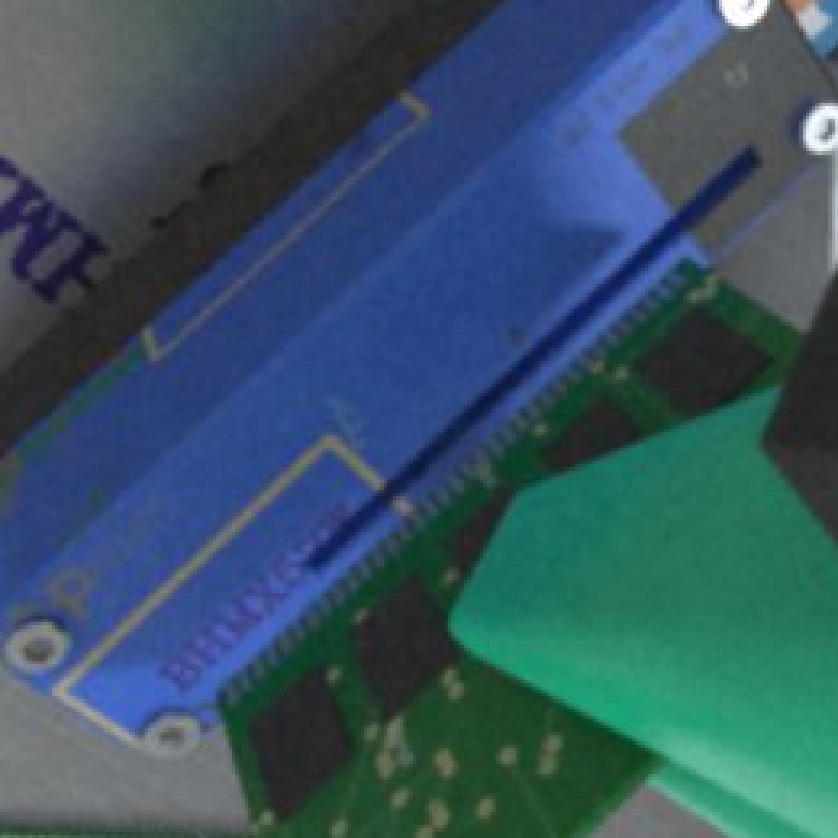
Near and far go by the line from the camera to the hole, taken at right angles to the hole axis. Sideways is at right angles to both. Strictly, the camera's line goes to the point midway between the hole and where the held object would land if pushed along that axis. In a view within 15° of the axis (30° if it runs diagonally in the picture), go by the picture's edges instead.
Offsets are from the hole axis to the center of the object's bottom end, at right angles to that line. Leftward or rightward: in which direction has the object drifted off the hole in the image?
Leftward
